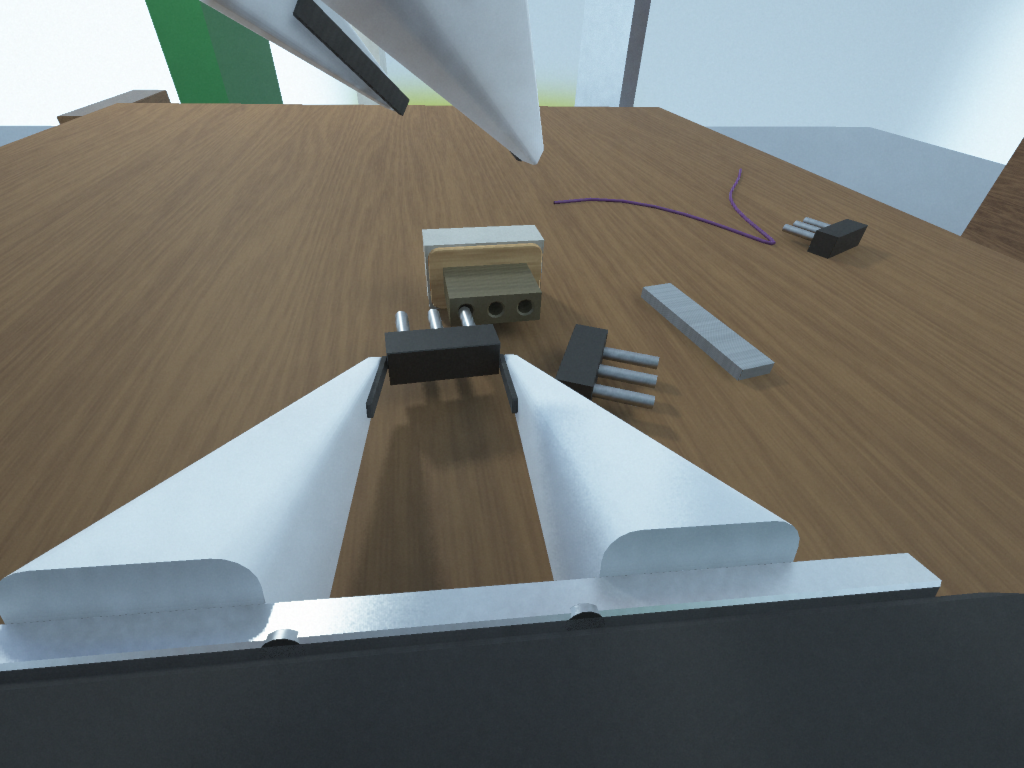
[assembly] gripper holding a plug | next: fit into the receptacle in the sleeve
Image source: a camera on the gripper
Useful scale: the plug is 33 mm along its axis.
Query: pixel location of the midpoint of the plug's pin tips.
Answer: (433,314)
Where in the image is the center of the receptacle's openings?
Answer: (496,309)
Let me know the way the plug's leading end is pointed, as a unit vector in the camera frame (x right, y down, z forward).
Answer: [-0.25, -0.61, 0.75]
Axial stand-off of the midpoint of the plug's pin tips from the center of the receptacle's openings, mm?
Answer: 1.7 mm
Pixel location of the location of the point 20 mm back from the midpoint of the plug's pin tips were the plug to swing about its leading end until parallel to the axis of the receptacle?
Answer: (437,342)
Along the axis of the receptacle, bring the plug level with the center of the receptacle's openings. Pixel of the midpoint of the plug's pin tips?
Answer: (432,311)
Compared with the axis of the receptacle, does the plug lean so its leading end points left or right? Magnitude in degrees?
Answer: 3 degrees left
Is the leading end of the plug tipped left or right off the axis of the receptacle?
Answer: Left
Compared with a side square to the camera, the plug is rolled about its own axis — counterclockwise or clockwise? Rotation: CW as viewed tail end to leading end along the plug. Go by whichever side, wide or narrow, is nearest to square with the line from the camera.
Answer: Clockwise
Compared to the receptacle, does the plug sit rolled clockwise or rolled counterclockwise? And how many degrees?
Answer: 2 degrees clockwise
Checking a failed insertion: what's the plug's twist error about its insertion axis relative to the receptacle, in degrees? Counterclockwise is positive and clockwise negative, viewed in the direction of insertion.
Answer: -2°
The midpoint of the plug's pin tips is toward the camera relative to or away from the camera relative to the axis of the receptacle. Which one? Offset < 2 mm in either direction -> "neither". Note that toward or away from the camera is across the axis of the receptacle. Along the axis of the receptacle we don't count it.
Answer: Toward
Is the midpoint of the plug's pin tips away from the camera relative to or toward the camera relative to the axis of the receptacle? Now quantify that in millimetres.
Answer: 5.6 mm toward
